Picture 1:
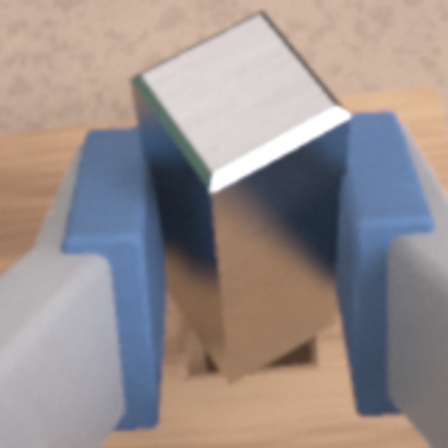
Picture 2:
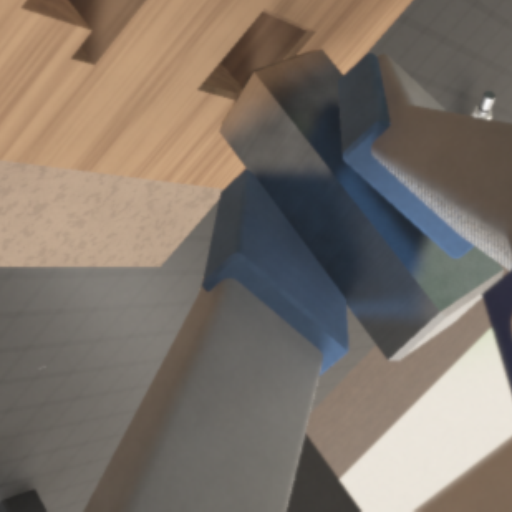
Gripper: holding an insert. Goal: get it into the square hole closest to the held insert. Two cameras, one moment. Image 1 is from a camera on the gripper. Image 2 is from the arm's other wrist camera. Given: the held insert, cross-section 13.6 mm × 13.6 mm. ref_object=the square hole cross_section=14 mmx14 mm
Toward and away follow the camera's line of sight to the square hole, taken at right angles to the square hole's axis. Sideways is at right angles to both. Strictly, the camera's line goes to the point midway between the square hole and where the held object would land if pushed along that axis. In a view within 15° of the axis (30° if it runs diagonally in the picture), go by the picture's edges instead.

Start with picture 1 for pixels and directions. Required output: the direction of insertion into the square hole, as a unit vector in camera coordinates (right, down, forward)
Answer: [0.19, 0.49, 0.85]

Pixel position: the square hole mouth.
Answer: (245, 309)

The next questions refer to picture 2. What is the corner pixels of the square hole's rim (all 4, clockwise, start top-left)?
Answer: (263, 14), (310, 34), (253, 100), (203, 86)

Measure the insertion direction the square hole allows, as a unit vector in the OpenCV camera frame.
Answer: [-0.58, -0.65, 0.50]

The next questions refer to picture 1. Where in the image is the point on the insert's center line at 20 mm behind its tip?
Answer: (245, 218)

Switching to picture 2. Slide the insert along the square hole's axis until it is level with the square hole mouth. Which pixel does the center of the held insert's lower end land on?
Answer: (246, 63)

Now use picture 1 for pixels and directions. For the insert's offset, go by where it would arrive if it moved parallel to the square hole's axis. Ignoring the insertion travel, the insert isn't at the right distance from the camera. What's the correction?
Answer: Move it farther from the camera.

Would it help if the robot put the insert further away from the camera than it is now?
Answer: Yes

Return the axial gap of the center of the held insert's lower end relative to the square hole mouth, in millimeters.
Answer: 5.2

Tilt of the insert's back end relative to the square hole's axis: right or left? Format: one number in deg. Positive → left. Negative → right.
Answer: -7

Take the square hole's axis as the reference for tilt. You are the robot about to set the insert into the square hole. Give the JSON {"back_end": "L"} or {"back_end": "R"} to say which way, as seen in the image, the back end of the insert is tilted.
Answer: {"back_end": "R"}

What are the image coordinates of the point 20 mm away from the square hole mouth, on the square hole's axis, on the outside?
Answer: (221, 243)

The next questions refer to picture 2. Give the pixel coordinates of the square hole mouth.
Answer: (258, 59)

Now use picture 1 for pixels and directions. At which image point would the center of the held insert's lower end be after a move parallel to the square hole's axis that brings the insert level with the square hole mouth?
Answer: (256, 325)

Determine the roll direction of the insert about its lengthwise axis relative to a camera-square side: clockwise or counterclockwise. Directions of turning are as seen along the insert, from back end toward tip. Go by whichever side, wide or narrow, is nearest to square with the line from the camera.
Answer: Counterclockwise

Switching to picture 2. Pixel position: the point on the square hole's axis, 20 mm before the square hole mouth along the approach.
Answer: (341, 151)

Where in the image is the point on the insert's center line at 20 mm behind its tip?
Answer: (350, 192)

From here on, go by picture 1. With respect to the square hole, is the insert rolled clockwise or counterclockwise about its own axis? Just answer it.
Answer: Counterclockwise

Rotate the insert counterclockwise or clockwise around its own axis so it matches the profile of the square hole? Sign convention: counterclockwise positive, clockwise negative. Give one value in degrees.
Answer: -29

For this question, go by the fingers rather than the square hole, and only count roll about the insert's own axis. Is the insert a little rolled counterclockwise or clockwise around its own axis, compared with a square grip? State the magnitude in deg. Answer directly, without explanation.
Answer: 29 degrees counterclockwise

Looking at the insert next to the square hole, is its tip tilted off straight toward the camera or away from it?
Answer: Its tip is tilted off toward the camera.

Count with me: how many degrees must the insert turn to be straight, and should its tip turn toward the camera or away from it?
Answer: 5 degrees, away from the camera.

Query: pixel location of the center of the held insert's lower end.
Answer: (250, 309)

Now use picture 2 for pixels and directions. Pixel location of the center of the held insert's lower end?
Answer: (267, 86)

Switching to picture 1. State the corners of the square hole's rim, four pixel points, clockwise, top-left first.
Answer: (182, 258), (302, 246), (310, 362), (186, 373)

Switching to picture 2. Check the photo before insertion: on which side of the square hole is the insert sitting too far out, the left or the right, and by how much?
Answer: The left, 1.6 mm
